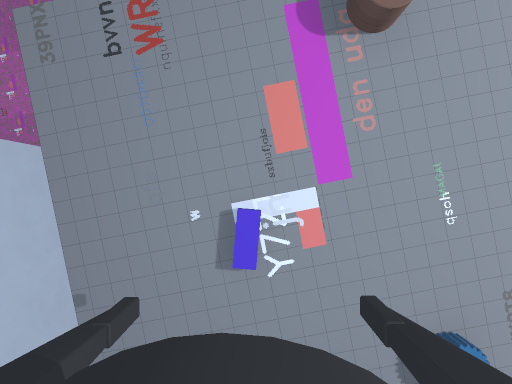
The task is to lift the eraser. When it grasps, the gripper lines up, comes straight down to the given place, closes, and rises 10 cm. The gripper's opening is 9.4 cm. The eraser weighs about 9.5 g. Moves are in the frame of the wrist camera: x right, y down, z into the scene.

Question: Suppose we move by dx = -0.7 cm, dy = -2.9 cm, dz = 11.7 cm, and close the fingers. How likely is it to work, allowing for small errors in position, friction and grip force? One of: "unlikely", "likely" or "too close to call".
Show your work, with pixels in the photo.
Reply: Open fingertips: [192, 215] and [297, 214]
Their height above the table: 0.5 cm
Way in: clear.
The fingers overlap it by 0.7 cm from their tips.
Width at the pads: 2.0 cm
Once gripped, the pads press on it head-on.
Weight: about 9.5 g
Center of mass: [247, 238], 2.1 cm horizontally from the middle of where it's gripped
The pads can hold that.
Answer: likely

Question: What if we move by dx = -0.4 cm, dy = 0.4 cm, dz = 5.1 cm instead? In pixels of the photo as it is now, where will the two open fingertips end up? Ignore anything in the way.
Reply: [170, 276] and [320, 275]

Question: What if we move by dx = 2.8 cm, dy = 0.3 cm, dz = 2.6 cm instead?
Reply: [214, 289] and [391, 288]
